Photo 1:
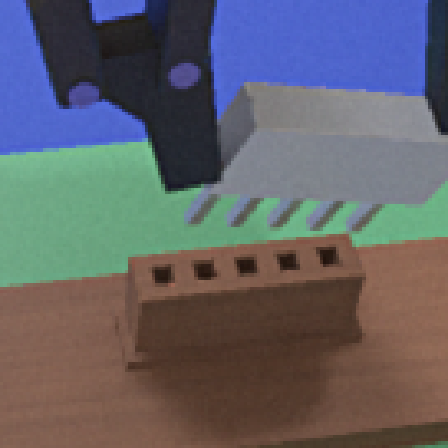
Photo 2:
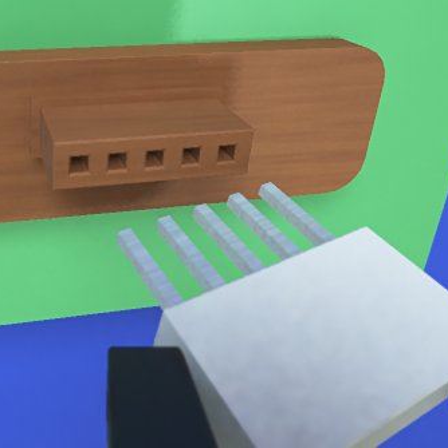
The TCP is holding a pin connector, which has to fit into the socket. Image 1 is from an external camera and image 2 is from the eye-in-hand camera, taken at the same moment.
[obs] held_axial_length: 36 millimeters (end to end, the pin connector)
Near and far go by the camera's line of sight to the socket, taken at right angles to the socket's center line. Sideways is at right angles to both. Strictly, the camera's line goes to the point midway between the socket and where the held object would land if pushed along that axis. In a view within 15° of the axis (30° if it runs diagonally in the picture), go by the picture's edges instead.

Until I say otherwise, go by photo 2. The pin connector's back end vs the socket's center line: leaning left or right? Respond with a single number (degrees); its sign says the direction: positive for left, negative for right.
-5
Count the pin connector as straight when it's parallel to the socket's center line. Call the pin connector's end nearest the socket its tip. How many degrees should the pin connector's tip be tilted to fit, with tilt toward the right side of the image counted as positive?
5°
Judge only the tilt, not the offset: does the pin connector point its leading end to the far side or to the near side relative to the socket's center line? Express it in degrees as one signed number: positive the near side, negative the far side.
17
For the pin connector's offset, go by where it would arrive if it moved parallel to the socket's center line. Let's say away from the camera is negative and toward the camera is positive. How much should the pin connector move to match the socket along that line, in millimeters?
+3.1 mm
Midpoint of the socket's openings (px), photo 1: (247, 265)
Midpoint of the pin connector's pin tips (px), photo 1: (273, 223)
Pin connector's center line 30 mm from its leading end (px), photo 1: (350, 132)
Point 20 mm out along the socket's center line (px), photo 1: (261, 195)
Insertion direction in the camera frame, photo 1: [-0.05, 0.65, 0.76]
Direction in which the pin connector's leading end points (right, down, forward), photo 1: [-0.33, 0.51, 0.80]
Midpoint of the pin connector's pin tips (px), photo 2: (198, 210)
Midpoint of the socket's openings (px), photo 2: (155, 159)
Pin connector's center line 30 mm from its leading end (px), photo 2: (353, 377)
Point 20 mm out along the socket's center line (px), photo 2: (202, 222)
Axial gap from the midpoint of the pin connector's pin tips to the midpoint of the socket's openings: 14.3 mm
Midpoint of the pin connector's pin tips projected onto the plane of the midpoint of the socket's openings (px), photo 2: (166, 167)
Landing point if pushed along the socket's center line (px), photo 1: (263, 272)
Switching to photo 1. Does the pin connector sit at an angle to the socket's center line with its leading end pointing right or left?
Left
